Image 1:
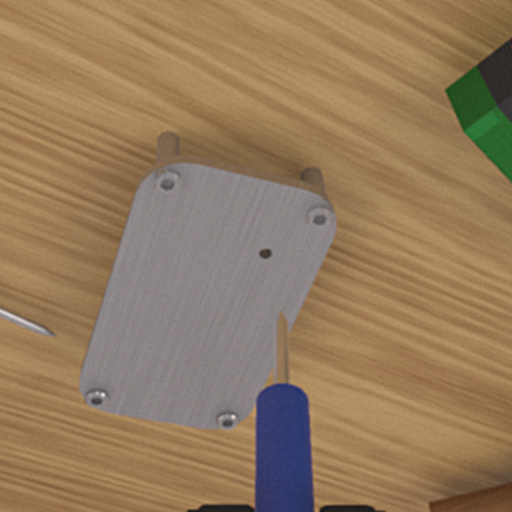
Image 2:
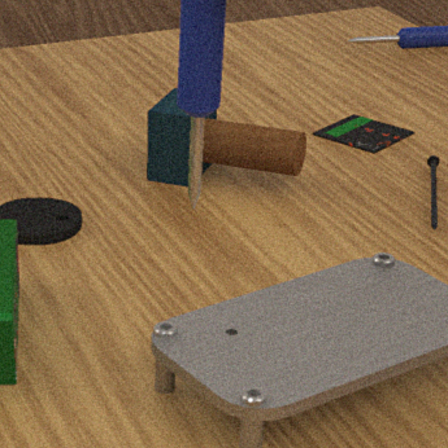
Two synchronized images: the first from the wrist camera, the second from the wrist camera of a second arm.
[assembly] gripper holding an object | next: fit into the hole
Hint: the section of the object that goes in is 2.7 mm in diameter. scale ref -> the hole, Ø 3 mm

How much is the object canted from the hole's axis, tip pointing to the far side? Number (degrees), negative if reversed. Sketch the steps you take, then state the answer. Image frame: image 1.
If it were straight, the object would be seen about 42° from end-on
It's seen about 38° from end-on
Its back end leans 42 - 38 = 4° to the near side, so its tip points to the far side
Answer: 4
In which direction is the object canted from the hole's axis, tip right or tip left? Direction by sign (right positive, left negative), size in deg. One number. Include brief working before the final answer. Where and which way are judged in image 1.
Tip at [280, 310]
30 mm back along its center line: [282, 428]
If it were straight, that would be at [296, 436]
The difference has a component of 12.1 px left
At about 6.26 px/mm, that's 12.1 / 6.26 = 1.9 mm
Its back end leans asin(1.9 / 30) = 4° that way, so its tip points right
Answer: 4
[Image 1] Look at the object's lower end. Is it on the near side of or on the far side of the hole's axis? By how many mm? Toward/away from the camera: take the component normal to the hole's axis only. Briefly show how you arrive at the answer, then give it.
Image 1: tip at [280, 310], hole at [265, 253]
Image 2: tip at [193, 208], hole at [231, 332]
Let g be the gap along the axis, d the offset away from image 1's camera, and s the offset to the right in image 1
s ≈ 1.6 mm
In image 1 it looks 10.8 mm out along the axis: 0.63 g + 0.78 d = 10.8
In image 2 it looks 25.9 mm out along the axis: 0.87 g + 0.44 d + 0.24 s = 25.9
Solving: g = 37.7 mm, d = -16.6 mm
Answer: 16.6 mm to the near side
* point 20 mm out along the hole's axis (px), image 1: [272, 313]
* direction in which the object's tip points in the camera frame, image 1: [0.00, -0.57, 0.82]
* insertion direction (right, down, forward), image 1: [-0.07, -0.62, 0.78]
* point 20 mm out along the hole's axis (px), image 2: [235, 256]
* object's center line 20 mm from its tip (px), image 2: [197, 122]
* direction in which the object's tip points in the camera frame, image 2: [-0.02, 0.80, 0.61]
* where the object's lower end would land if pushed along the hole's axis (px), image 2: [189, 360]
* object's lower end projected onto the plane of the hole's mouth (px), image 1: [265, 193]
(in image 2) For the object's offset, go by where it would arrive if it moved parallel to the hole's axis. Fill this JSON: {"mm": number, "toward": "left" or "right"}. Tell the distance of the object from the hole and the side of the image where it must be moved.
{"mm": 9.6, "toward": "right"}
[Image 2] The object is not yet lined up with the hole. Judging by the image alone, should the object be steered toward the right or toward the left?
Toward the right
